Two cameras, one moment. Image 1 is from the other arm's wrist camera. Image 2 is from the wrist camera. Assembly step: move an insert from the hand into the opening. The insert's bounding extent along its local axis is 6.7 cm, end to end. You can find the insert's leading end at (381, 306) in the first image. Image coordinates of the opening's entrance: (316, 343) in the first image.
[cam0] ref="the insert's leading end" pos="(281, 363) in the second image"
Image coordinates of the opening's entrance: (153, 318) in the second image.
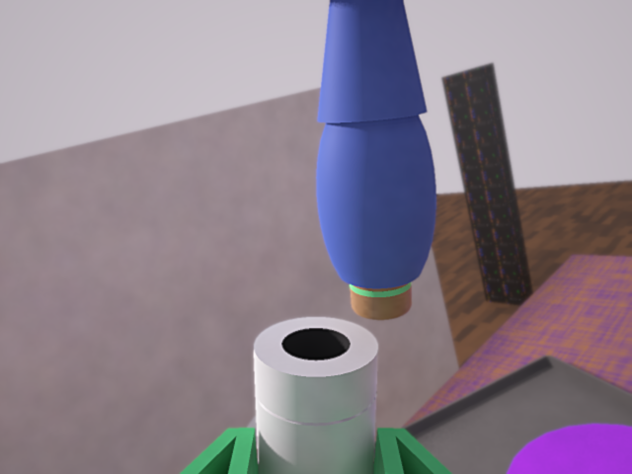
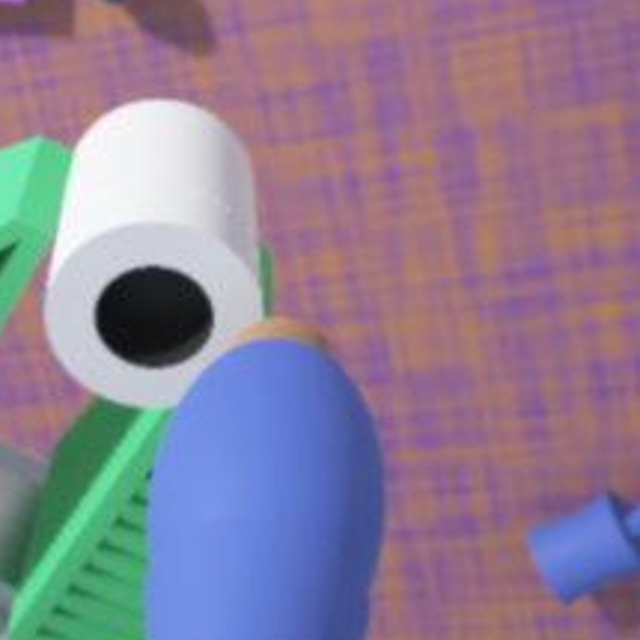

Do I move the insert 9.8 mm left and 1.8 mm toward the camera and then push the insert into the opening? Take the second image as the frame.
No. Tilt the insert's back end 6.1° right, pivoting on its leading end. Then make that move, and push it straight in.
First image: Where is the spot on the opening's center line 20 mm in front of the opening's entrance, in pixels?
(316, 199)
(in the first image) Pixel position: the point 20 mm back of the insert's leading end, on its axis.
(374, 166)
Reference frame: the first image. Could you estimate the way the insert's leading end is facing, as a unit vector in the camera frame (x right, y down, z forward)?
[0.09, 0.95, 0.31]
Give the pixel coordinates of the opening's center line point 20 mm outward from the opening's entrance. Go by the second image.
(145, 475)
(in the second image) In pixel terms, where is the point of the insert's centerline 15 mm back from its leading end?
(268, 486)
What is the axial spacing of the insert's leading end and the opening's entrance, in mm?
4.0 mm
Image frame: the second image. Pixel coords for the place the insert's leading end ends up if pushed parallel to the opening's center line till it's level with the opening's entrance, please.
(279, 335)
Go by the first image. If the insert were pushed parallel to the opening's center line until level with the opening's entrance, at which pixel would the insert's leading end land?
(380, 331)
